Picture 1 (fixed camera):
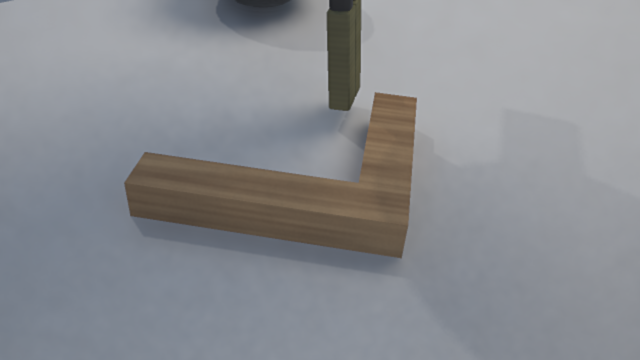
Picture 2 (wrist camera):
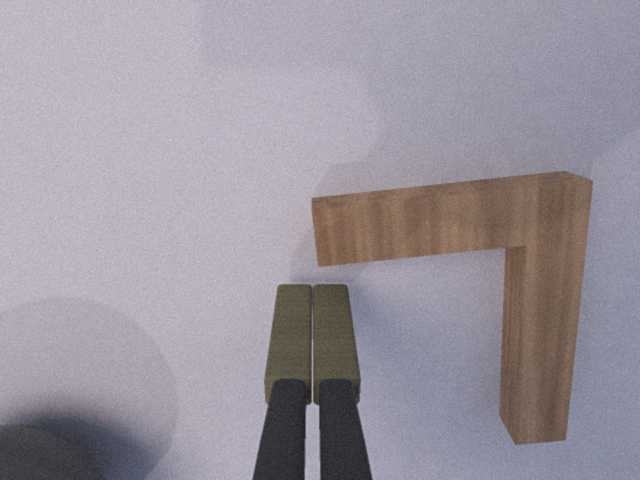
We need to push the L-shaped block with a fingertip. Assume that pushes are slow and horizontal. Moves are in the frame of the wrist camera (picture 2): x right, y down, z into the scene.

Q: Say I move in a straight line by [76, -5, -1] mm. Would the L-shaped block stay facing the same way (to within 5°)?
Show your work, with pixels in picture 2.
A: The push goes from [312, 295] to [578, 278].
In picture 2, it goes mostly right.
The center of mass is at [491, 280].
The push's line passes through the center of mass.
Pushing right, through the center of mass, slides it with almost no turn.
Answer: Yes
